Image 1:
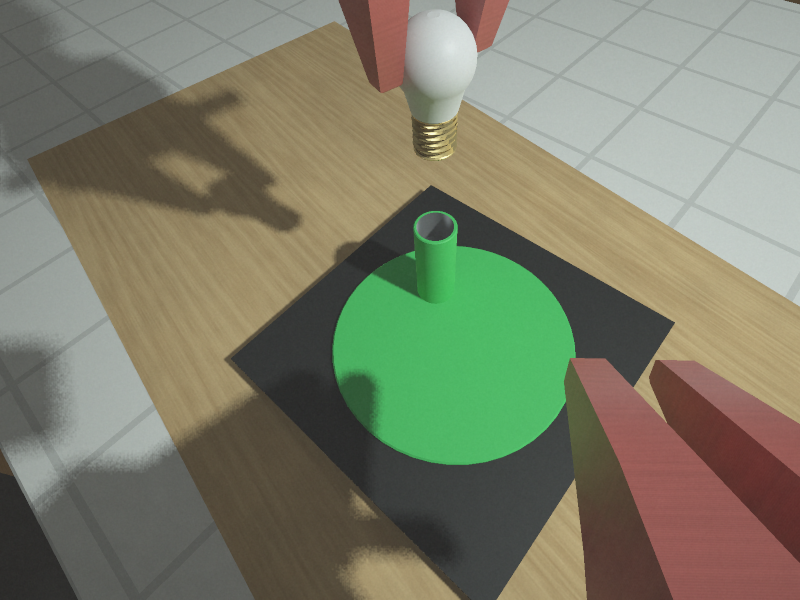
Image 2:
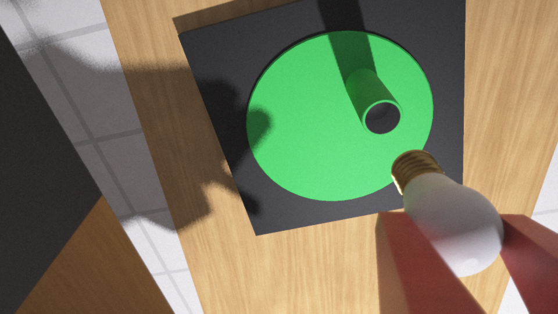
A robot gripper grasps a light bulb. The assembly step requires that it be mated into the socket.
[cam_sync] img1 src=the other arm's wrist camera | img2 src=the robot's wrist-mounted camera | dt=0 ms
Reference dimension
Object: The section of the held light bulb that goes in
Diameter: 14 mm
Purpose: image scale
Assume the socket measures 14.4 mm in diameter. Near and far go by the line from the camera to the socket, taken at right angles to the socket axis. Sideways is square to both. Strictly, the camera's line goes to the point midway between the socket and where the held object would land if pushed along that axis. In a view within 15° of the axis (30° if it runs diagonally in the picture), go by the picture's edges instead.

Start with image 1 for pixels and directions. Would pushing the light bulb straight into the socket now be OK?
Yes. It's lined up and straight, so slide it straight in.
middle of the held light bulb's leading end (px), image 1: (434,147)
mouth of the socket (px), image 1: (435,226)
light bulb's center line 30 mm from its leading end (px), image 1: (433,54)
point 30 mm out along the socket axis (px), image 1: (434,165)
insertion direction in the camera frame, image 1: [0.06, 0.56, 0.83]
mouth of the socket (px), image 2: (382,118)
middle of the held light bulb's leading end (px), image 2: (412,167)
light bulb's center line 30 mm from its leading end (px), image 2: (451,232)
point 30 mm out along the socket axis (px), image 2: (404,155)
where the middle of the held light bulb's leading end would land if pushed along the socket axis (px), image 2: (382,118)
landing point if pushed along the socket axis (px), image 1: (435,226)
